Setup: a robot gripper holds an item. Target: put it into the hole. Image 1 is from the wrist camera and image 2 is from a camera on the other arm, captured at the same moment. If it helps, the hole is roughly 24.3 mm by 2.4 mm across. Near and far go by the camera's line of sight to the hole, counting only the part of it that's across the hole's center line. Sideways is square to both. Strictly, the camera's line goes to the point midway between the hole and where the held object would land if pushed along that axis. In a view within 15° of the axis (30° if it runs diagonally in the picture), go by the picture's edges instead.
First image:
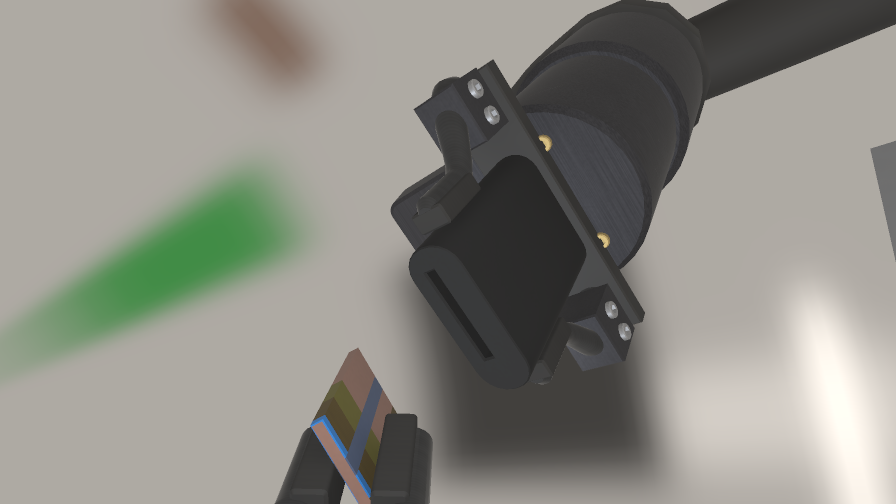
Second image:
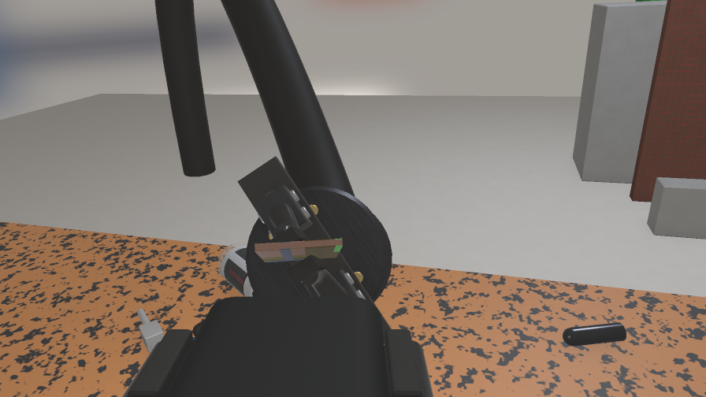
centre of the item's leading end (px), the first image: (384, 401)
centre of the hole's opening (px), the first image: (459, 316)
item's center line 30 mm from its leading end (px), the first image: (360, 484)
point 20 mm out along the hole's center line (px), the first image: (419, 373)
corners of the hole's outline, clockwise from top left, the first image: (425, 274), (433, 270), (492, 357), (484, 359)
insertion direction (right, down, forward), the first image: [0.41, -0.48, 0.77]
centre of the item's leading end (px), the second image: (298, 244)
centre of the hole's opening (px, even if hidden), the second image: (286, 318)
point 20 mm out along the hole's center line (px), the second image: (296, 276)
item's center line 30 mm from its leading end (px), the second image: (300, 256)
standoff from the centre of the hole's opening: 2.6 cm
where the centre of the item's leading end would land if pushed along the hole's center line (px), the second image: (286, 292)
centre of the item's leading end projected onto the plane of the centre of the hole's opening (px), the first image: (439, 325)
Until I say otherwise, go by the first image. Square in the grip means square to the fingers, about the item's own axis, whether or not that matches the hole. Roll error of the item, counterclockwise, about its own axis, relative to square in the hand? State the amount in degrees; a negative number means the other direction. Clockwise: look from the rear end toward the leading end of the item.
30
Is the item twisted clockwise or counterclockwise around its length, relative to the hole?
clockwise
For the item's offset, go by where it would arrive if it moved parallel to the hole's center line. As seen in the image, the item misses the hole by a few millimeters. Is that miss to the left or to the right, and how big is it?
To the left, 3 mm
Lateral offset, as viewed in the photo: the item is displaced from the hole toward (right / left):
Left
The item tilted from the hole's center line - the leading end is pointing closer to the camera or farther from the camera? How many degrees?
farther, 31°
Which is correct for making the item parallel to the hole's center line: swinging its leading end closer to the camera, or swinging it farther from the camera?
closer
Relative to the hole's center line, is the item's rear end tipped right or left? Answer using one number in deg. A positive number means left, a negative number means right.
-9
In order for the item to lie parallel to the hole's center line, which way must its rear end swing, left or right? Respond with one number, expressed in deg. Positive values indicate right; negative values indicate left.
-9
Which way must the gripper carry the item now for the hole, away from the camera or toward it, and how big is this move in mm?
Toward the camera, 6 mm.
